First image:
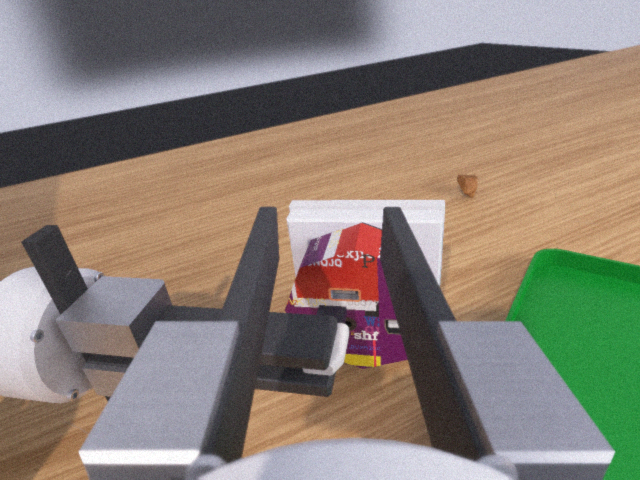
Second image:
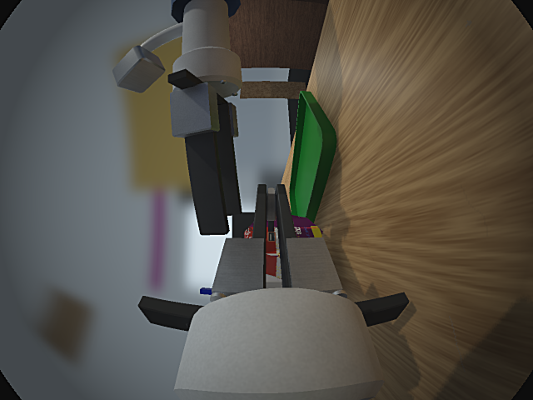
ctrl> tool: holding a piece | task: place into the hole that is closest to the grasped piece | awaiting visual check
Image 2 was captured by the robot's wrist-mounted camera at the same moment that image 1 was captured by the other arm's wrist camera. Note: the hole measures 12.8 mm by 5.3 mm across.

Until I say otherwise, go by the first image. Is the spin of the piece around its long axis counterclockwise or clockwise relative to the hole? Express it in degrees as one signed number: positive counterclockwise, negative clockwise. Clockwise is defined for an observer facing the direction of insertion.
-1
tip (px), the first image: (333, 309)
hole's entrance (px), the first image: (344, 294)
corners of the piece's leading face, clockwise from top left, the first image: (319, 304), (346, 306), (347, 314), (320, 312)
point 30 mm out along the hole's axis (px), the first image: (333, 342)
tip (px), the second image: (270, 227)
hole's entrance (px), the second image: (271, 236)
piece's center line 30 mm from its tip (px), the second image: (271, 194)
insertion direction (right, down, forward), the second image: [0.00, 0.90, 0.43]
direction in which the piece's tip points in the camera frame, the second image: [0.00, 0.90, 0.43]
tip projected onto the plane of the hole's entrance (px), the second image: (270, 238)
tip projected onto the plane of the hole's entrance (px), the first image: (337, 293)

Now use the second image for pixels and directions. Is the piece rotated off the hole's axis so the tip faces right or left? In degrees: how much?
0 degrees

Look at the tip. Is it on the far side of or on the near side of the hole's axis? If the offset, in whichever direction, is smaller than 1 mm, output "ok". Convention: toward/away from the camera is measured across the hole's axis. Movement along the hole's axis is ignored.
near side

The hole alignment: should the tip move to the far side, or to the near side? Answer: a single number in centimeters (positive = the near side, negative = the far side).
-0.34

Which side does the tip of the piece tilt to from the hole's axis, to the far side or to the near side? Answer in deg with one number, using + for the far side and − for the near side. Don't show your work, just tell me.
0
